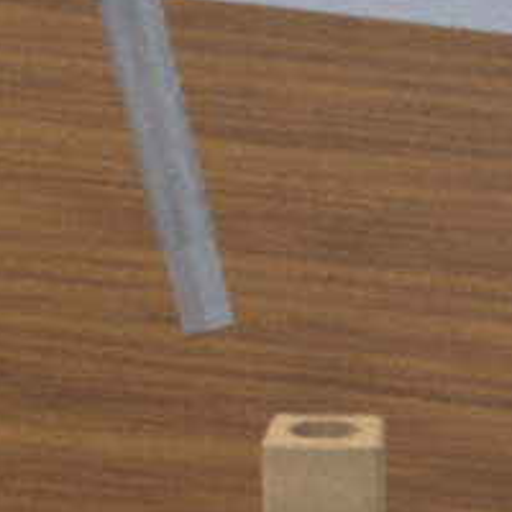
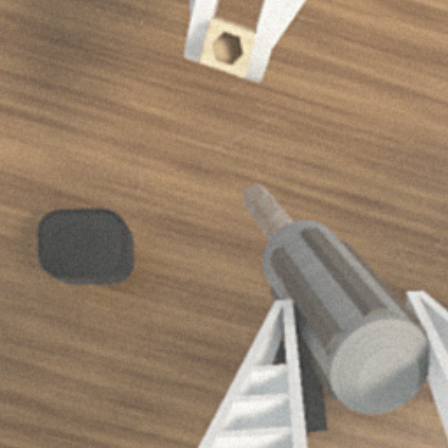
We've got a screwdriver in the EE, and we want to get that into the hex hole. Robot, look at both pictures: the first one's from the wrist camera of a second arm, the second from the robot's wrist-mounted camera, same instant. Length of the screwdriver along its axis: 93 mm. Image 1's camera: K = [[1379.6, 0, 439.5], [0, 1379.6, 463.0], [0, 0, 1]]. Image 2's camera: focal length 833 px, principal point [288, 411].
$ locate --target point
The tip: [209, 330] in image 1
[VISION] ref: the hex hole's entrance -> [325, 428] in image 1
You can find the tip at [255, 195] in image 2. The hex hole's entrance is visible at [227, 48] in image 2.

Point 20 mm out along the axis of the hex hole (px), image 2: [225, 54]

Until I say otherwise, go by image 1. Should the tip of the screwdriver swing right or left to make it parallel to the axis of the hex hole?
Left

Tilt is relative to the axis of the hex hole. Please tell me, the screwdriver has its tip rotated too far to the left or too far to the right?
Too far to the right.
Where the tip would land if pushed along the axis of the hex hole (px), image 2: [254, 193]
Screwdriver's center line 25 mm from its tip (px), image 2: [279, 228]
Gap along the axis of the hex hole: 3.0 mm
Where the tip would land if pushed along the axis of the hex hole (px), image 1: [210, 357]

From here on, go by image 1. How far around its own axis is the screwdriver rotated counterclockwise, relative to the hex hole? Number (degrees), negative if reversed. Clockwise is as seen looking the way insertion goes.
-18
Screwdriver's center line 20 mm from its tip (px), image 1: [164, 148]

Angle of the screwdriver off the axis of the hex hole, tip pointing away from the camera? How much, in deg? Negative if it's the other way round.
-2

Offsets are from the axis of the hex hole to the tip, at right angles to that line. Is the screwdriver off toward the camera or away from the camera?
away from the camera

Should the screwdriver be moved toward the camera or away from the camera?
toward the camera
